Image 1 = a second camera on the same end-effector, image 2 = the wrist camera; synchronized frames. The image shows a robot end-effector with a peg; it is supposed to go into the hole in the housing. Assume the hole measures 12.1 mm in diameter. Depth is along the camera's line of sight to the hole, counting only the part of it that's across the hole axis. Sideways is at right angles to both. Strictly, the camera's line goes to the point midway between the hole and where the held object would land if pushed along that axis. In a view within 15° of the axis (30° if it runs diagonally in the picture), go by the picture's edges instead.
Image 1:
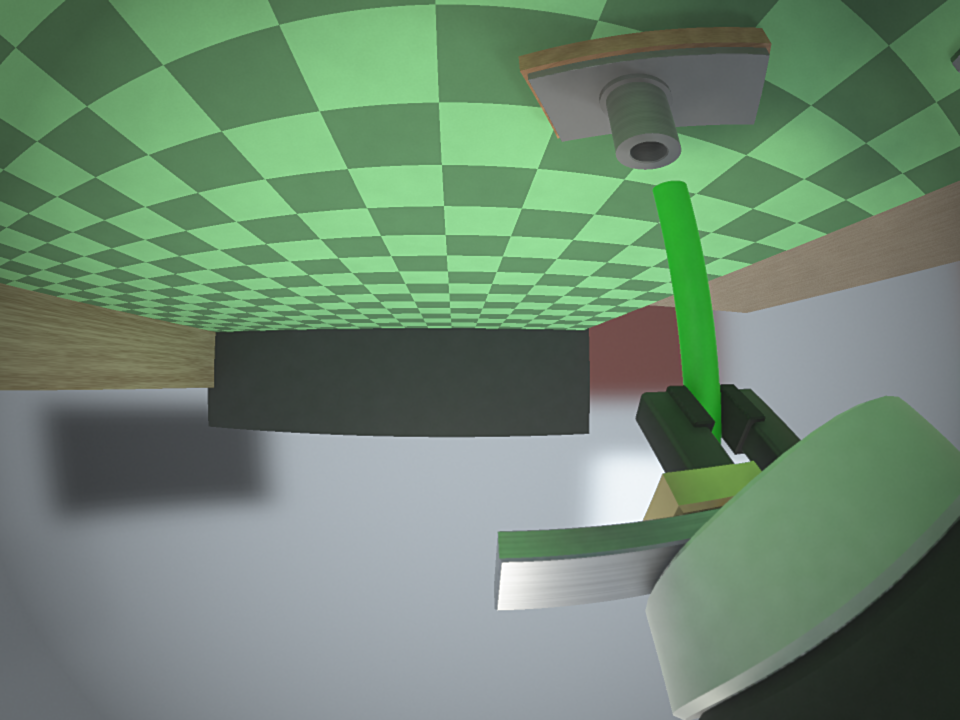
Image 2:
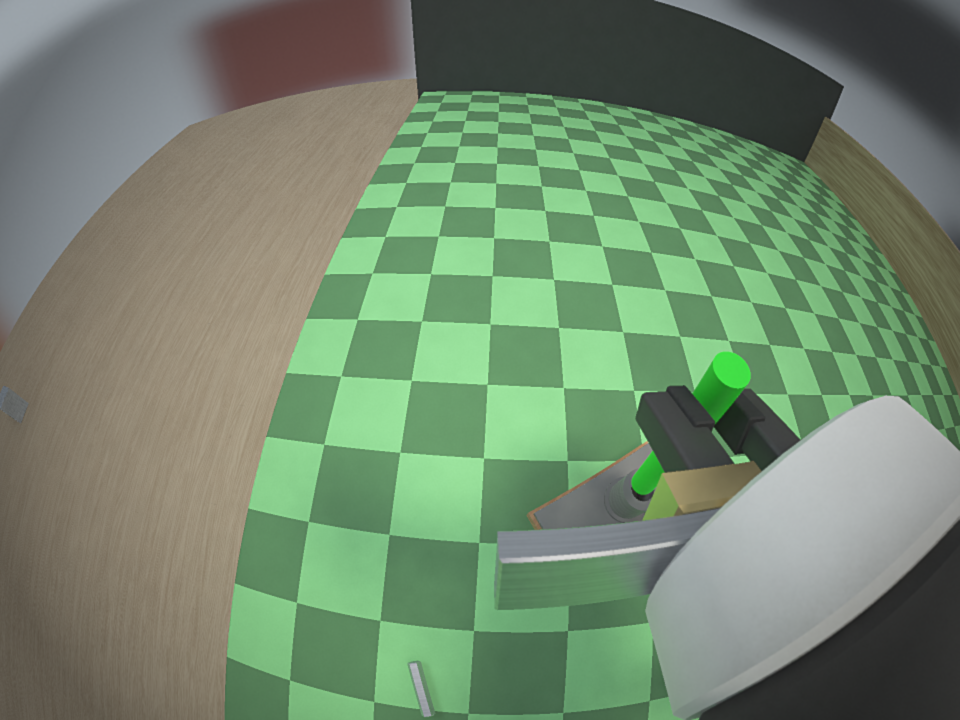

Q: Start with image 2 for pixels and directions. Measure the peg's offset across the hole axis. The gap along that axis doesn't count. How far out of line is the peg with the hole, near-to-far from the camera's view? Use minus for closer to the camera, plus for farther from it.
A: -4.6 mm

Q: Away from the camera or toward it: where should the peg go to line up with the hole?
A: Away from it

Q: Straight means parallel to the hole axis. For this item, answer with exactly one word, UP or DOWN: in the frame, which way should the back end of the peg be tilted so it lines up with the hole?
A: DOWN

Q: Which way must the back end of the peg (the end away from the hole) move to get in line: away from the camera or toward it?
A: Away from the camera

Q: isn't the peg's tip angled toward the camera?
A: no
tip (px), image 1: (669, 187)
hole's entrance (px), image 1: (648, 152)
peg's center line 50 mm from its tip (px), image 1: (698, 351)
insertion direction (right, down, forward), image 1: [0.00, -1.00, 0.04]
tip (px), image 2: (643, 482)
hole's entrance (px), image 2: (643, 489)
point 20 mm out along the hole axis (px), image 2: (661, 477)
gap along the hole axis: 11.9 mm
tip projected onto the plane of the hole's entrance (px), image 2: (633, 489)
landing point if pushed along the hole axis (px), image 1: (663, 156)

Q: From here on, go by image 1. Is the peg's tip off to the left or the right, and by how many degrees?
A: The left, 4.0°

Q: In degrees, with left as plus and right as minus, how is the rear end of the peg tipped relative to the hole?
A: -4.0°
